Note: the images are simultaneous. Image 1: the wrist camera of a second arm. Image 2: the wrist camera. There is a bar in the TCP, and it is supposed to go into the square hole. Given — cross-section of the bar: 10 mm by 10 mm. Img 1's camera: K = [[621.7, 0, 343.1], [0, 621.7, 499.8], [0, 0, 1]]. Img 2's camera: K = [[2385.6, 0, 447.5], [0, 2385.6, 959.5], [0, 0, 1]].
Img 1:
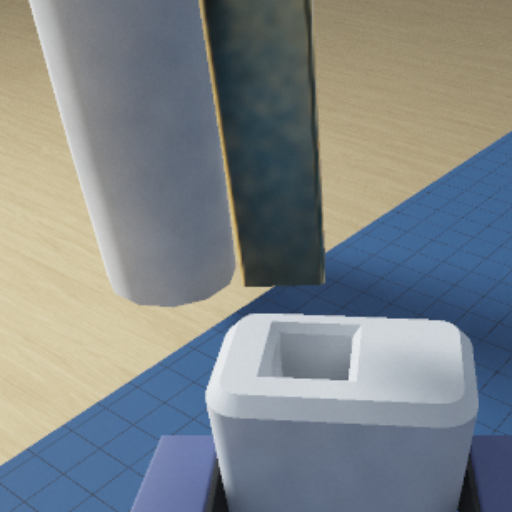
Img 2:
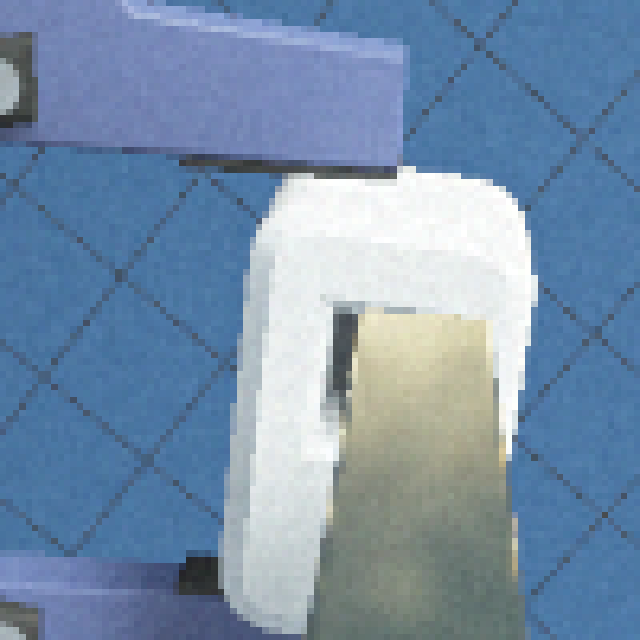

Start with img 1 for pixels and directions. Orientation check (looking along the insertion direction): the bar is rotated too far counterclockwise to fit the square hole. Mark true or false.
True
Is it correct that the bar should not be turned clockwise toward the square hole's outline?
No
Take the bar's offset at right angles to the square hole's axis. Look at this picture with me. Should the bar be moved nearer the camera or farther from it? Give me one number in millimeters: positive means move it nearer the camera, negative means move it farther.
+2.9 mm
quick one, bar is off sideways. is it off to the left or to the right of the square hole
to the left
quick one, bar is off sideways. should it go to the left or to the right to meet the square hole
to the right
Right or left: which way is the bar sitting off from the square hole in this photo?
left
